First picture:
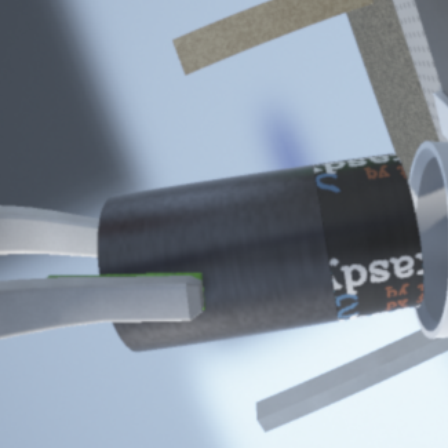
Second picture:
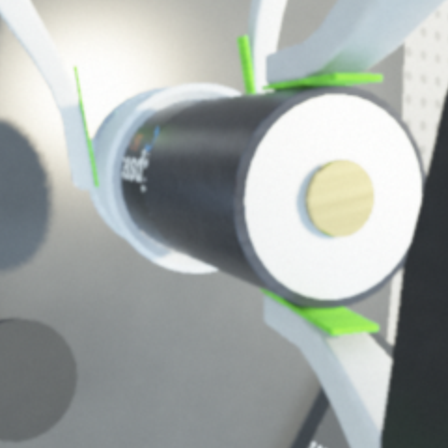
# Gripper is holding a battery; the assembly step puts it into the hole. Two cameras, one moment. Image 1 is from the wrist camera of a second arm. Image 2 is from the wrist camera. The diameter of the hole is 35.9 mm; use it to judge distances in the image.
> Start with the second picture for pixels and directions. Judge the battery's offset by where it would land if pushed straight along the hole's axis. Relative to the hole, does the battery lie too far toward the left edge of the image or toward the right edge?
It lies too far toward the left edge.
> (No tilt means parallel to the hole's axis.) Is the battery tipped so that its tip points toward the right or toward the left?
Its tip points toward the left.
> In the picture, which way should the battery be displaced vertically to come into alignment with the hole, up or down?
Down
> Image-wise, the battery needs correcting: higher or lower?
Lower
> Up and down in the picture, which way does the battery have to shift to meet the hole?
Down
